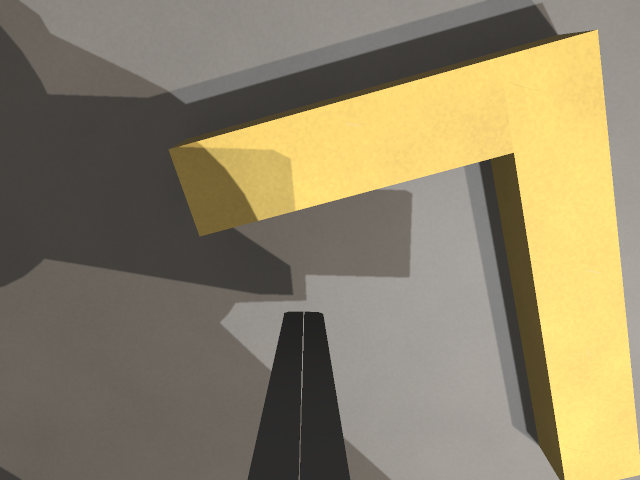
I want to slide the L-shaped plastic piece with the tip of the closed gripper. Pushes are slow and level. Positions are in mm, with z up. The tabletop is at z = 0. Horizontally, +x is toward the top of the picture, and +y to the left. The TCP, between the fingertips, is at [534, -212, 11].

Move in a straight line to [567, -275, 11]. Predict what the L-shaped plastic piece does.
It slides along with almost no turn.

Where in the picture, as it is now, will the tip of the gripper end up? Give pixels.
[612, 169]

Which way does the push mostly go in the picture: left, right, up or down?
right
